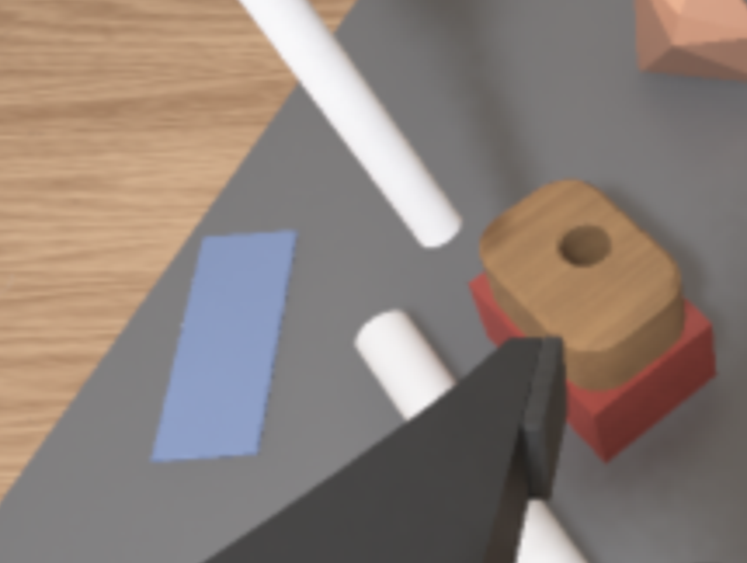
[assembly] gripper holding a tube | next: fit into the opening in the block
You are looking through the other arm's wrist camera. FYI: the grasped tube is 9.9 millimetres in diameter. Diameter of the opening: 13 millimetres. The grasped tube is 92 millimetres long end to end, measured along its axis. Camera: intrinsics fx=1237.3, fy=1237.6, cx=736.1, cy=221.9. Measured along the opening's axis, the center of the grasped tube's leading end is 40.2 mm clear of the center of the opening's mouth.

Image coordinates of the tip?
(440,229)

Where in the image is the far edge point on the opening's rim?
(578,223)

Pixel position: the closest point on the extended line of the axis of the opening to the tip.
(562,139)

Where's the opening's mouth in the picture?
(585,243)

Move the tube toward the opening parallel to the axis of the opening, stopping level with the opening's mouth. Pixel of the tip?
(477,329)

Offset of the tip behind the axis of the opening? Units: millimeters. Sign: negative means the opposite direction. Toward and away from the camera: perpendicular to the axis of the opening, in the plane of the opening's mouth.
-15.8

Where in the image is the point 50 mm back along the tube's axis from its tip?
(308,47)

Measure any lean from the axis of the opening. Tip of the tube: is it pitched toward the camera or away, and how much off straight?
Toward, 16°

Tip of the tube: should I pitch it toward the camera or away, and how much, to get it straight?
Away, 16°

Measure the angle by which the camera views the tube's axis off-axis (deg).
57 deg
